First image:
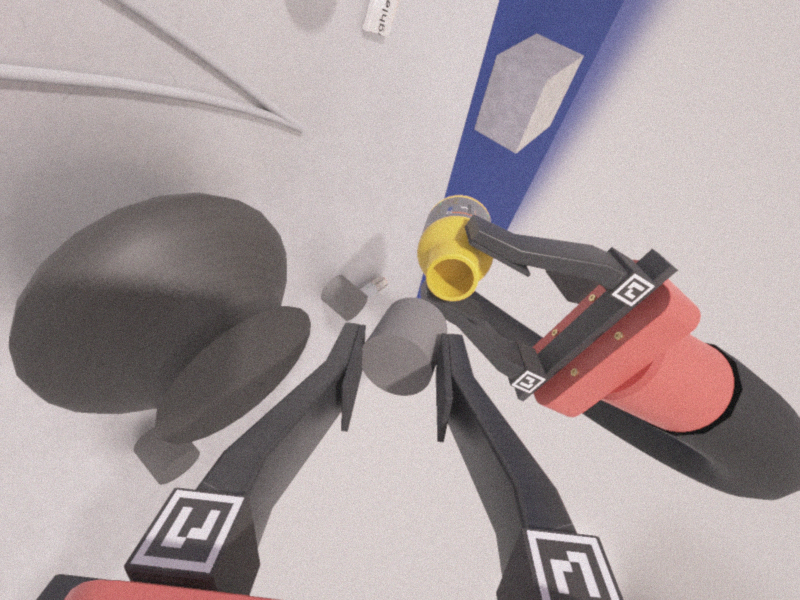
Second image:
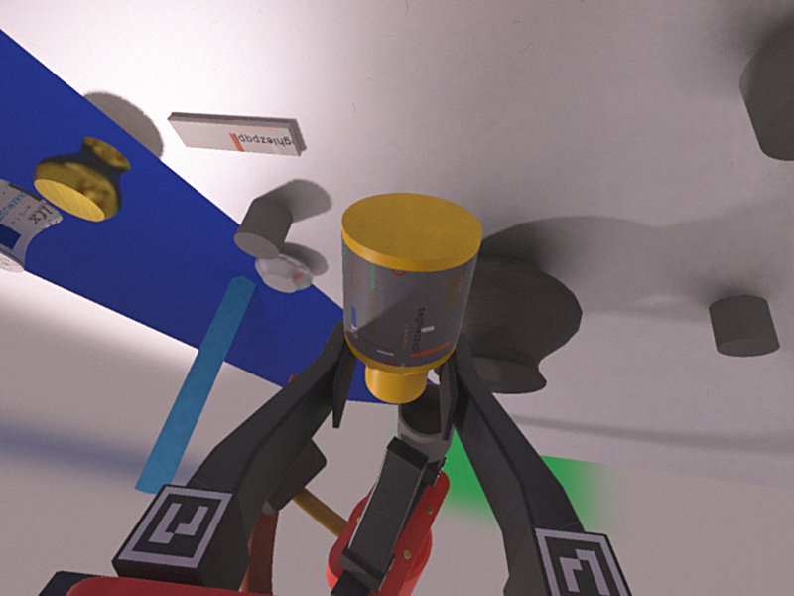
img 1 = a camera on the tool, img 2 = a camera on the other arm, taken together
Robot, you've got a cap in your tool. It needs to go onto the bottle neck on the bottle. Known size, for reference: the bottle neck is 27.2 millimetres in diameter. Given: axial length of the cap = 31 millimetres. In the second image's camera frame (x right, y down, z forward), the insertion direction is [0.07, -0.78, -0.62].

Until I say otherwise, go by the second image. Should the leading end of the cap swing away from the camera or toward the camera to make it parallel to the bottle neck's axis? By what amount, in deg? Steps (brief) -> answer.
Leading end at [428, 408]
30 mm back along its center line: [424, 434]
If it were straight, that would be at [421, 440]
The difference has a component of 6.1 px away from the camera
At about 1.61 px/mm, that's 6.1 / 1.61 = 3.8 mm
Its rear end leans asin(3.8 / 30) = 7° that way, so its leading end points toward the camera
Answer: away, 7 degrees

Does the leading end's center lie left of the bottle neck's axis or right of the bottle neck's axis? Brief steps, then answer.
Leading end at [428, 408], bottle neck at [396, 378]
Gap along the axis ≈ 28.6 mm
Pushed straight on, it lands at [435, 371]
Its miss has a component of 37.8 px right
Scale that way ≈ 2.21 px/mm
Offset = 37.8 / 2.21 = 17.1 mm
Answer: right

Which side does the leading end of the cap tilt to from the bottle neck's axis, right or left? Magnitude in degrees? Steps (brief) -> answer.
Leading end at [428, 408]
30 mm back along its center line: [424, 434]
If it were straight, that would be at [421, 440]
The difference has a component of 2.3 px right
At about 1.79 px/mm, that's 2.3 / 1.79 = 1.3 mm
Its rear end leans asin(1.3 / 30) = 2° that way, so its leading end points left
Answer: left, 2 degrees

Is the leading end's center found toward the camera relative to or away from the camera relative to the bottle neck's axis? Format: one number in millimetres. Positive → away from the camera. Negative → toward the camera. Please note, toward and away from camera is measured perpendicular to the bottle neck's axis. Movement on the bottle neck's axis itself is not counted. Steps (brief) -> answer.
The second image: leading end at [428, 408], bottle neck at [396, 378]
The first image: leading end at [415, 325], bottle neck at [451, 278]
Let g be the gap along the axis, d the offset away from the second image's camera, and s the offset to the right in the second image
s ≈ 17.1 mm
In the second image it looks 12.9 mm out along the axis: 0.63 g - 0.77 d + 0.06 s = 12.9
In the first image it looks -14.3 mm across the axis (right is positive): -0.92 d - 0.4 s = -14.3
Solving: g = 28.8 mm, d = 8.1 mm
Answer: 8.1
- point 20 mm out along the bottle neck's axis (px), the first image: [449, 297]
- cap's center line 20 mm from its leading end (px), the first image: [403, 350]
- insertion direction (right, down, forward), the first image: [0.17, -0.50, 0.85]
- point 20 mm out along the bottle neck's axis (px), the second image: [393, 405]
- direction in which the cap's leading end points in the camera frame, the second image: [0.01, -0.70, -0.71]
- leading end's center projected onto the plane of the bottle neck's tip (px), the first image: [422, 296]

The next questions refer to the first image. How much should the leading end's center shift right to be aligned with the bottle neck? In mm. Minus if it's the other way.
13.3

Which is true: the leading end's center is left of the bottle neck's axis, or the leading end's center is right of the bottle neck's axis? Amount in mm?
left, 13.3 mm

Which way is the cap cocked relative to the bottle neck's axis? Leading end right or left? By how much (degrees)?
right, 8 degrees

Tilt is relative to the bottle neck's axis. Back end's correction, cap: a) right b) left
a
